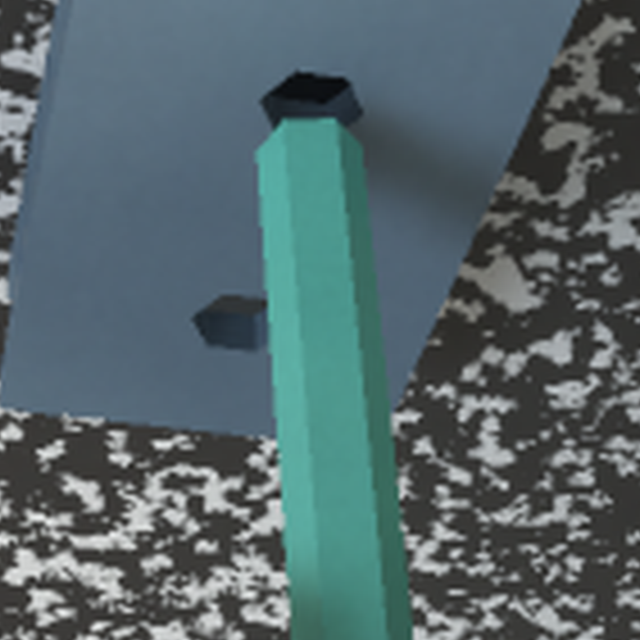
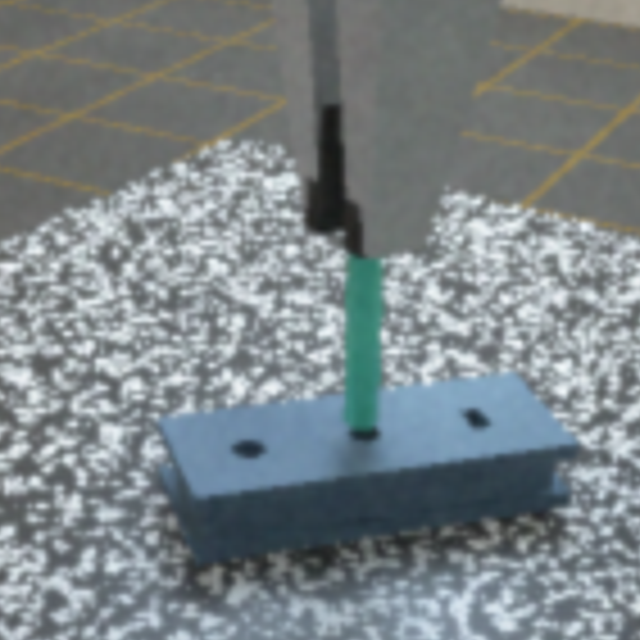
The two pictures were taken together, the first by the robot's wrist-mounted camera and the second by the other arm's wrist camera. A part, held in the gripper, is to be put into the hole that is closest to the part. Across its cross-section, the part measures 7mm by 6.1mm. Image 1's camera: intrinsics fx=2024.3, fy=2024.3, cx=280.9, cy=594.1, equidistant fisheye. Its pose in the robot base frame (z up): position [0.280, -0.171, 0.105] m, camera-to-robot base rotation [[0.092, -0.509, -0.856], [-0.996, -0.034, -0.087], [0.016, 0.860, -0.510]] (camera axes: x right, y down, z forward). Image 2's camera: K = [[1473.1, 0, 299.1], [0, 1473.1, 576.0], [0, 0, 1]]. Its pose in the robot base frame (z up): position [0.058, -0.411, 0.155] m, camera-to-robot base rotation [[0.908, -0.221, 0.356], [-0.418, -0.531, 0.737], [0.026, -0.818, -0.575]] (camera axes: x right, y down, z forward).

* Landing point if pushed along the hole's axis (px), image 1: (308, 116)
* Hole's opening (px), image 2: (364, 433)
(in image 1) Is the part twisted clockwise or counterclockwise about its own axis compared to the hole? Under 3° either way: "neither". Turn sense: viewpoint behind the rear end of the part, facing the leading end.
Counterclockwise
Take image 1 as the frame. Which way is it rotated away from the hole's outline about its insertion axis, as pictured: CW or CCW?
CCW
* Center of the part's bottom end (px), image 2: (361, 420)
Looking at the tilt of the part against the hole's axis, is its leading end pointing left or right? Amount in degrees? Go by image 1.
Left, 3°
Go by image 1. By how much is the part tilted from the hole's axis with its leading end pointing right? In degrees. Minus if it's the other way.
-3
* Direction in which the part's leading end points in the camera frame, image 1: [-0.06, -0.89, 0.45]
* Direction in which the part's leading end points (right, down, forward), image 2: [0.00, 0.78, 0.63]
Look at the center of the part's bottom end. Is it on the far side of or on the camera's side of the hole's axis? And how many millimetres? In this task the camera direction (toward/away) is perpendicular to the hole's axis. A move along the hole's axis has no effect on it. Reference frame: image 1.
Far side, 1 mm
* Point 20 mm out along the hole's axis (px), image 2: (370, 343)
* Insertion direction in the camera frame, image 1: [-0.02, -0.86, 0.51]
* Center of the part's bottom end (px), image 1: (309, 149)
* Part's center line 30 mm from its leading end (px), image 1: (344, 542)
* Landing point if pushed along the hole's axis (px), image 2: (360, 434)
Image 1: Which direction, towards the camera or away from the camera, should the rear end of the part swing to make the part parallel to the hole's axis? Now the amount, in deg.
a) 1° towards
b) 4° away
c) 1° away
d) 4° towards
d
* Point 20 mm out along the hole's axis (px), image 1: (319, 339)
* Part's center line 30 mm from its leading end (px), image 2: (364, 285)
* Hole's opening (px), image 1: (311, 107)
